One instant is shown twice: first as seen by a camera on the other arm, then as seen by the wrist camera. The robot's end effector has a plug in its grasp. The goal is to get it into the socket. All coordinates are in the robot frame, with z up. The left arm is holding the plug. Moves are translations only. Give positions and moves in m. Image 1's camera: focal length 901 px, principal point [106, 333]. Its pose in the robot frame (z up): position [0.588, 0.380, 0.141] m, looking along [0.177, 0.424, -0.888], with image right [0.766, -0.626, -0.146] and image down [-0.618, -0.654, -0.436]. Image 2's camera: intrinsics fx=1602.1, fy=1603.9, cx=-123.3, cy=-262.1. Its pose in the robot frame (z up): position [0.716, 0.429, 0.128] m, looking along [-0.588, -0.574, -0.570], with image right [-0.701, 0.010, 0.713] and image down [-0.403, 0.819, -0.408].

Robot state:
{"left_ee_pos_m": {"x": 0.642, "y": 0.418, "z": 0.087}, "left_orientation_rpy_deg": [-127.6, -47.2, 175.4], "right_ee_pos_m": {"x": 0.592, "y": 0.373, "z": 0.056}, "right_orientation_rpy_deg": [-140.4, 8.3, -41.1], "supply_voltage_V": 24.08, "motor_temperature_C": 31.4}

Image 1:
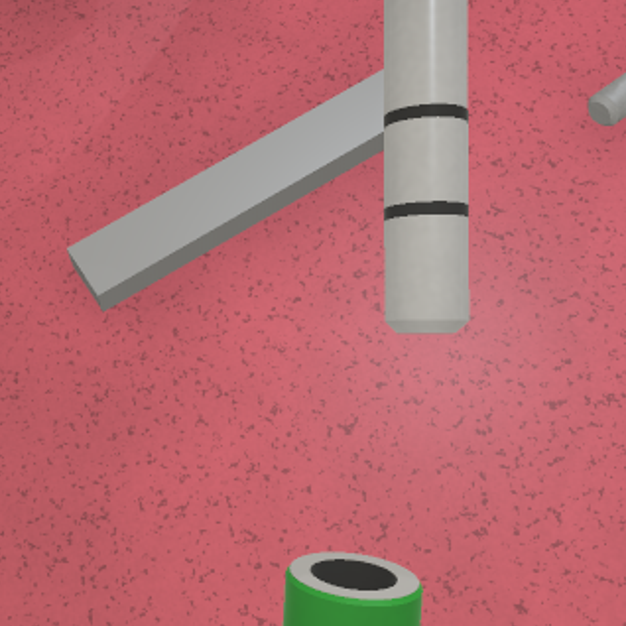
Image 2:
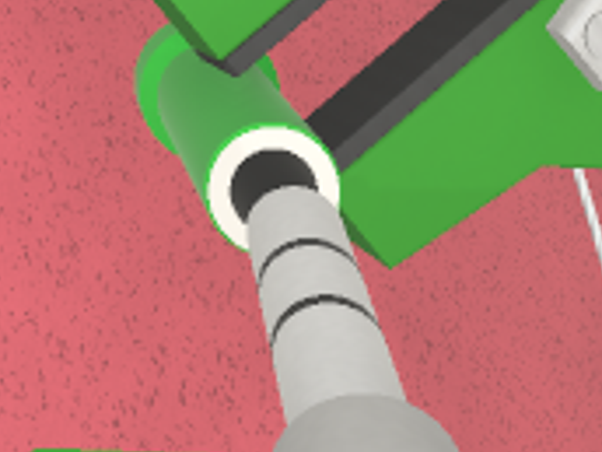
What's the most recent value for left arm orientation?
[-127.6, -47.2, 175.4]
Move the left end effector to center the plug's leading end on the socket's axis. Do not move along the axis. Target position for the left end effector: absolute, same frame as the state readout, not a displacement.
{"x": 0.639, "y": 0.421, "z": 0.087}
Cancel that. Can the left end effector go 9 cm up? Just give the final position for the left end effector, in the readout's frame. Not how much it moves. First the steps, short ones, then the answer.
Now at {"x": 0.642, "y": 0.418, "z": 0.087}
Move by {"x": 0.000, "y": 0.000, "z": 0.090}
x: 0.642 + 0.000 = 0.642
y: 0.418 + 0.000 = 0.418
z: 0.087 + 0.090 = 0.177
Final answer: {"x": 0.642, "y": 0.418, "z": 0.177}
